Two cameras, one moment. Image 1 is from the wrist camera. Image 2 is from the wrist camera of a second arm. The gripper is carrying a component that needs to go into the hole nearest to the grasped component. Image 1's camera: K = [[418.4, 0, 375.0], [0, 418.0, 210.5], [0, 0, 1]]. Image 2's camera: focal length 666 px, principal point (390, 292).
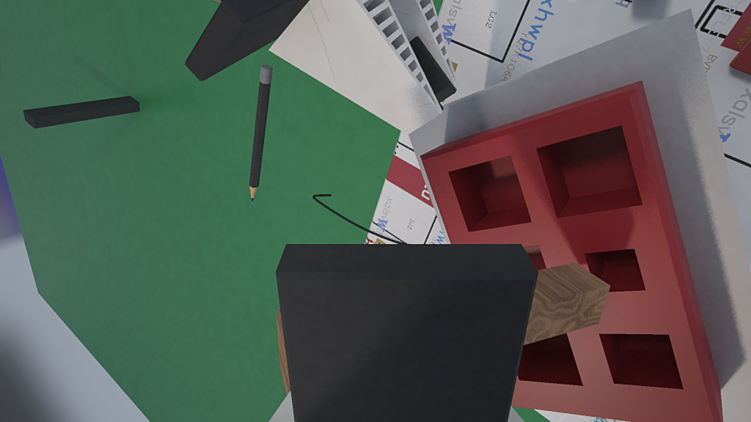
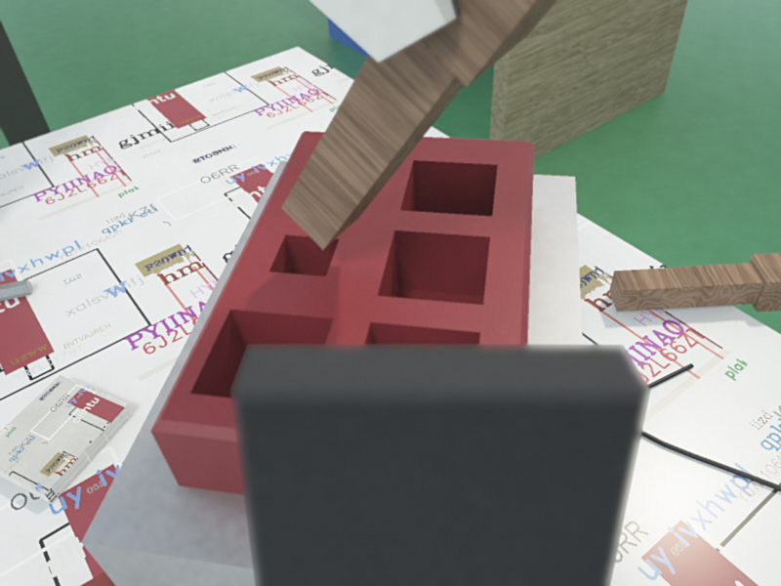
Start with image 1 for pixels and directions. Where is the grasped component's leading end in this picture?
(586, 292)
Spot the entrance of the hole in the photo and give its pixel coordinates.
(614, 271)
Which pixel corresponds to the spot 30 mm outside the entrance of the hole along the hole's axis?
(600, 317)
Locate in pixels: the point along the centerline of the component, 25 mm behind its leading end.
(524, 307)
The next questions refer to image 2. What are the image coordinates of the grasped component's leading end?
(321, 213)
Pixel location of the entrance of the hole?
(304, 254)
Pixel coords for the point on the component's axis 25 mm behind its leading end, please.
(357, 160)
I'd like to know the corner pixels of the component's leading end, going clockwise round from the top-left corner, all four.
(281, 208), (319, 178), (358, 218), (323, 249)
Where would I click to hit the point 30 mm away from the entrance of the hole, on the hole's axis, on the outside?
(287, 159)
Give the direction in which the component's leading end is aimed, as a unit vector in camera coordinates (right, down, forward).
[-0.41, 0.37, 0.84]
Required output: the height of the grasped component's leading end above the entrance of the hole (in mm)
14.8
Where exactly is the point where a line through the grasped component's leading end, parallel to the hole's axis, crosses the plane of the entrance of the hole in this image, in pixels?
(327, 257)
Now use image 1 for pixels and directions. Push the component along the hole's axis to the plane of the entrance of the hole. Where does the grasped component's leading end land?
(594, 271)
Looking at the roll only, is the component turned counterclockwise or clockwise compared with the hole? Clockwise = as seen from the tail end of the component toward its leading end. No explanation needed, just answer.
clockwise
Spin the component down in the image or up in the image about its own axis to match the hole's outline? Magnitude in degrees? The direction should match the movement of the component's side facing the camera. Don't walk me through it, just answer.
25° up
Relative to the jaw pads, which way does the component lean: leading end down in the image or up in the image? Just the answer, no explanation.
down
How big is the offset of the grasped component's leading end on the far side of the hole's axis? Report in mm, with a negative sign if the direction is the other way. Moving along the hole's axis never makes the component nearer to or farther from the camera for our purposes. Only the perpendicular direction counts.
2.6
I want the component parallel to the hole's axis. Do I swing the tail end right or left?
right
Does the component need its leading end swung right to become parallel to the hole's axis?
no
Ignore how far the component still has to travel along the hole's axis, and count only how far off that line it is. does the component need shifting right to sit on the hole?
yes
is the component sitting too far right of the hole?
no
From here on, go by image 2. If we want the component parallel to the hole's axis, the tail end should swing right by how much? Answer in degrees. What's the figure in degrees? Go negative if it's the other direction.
-22
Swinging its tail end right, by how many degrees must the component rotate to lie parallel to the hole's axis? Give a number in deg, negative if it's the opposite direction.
-22
